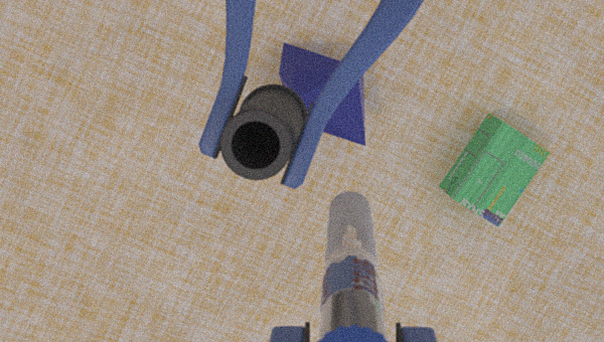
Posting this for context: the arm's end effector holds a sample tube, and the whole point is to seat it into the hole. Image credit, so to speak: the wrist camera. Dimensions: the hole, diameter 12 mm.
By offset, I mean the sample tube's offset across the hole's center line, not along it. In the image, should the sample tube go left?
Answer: Yes
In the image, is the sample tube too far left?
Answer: No
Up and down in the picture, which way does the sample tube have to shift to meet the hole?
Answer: Up
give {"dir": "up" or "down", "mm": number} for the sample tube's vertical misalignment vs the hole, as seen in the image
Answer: {"dir": "down", "mm": 15}
